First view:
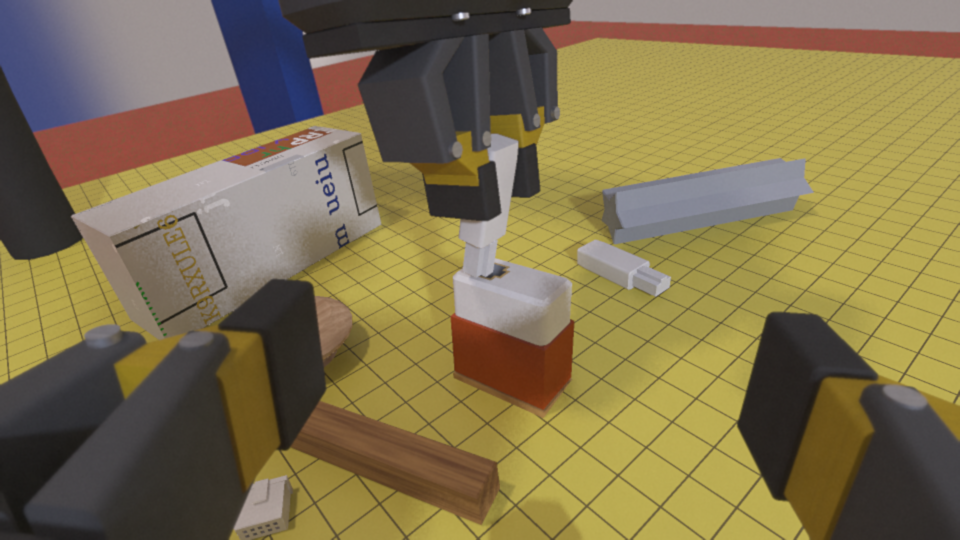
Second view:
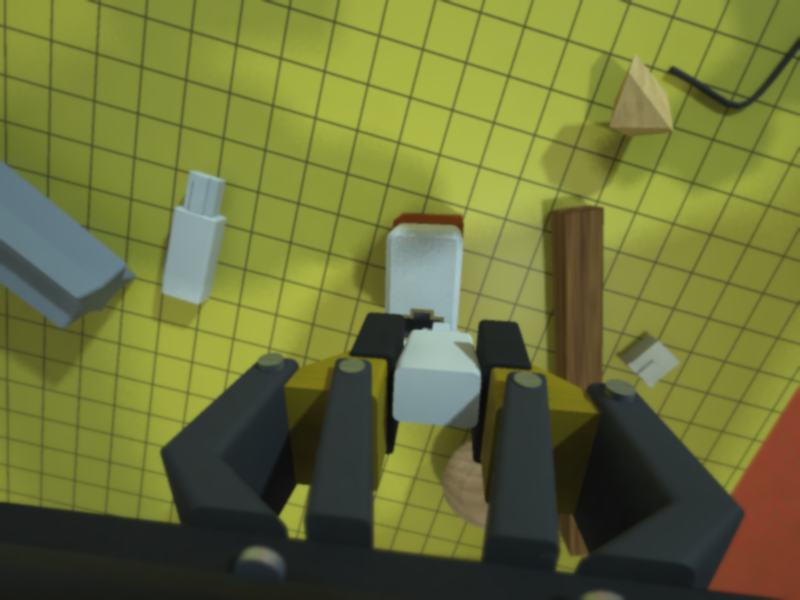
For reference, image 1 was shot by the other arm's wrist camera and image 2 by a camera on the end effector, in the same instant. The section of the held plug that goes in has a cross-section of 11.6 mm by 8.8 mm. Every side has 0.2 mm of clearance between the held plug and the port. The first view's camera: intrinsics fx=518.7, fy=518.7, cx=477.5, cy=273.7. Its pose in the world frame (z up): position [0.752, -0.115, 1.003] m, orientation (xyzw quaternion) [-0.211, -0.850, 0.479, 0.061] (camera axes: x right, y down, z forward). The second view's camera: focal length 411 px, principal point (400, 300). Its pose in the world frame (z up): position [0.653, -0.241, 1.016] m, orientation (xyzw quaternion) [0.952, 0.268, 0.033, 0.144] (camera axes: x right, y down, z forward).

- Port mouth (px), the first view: (491, 270)
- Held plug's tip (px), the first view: (478, 269)
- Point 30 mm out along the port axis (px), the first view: (489, 200)
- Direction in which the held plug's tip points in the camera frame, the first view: [-0.11, 0.83, 0.55]
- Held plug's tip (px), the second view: (440, 339)
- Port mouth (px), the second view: (421, 329)
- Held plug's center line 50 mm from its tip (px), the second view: (436, 393)
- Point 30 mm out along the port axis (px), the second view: (413, 370)
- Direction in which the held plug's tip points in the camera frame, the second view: [0.11, -0.12, 0.99]
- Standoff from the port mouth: 3.0 mm
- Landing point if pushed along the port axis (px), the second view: (440, 336)
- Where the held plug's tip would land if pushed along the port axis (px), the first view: (478, 275)

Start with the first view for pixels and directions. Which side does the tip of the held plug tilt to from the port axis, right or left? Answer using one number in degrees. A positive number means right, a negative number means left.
-8

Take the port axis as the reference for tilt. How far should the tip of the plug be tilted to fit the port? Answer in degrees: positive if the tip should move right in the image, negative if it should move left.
+8°

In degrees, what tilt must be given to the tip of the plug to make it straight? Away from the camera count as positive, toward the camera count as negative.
-6°

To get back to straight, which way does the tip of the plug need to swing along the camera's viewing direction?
Toward the camera

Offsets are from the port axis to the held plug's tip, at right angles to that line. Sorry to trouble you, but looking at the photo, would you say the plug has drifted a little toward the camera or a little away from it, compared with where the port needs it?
toward

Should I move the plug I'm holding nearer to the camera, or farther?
I should move it farther.
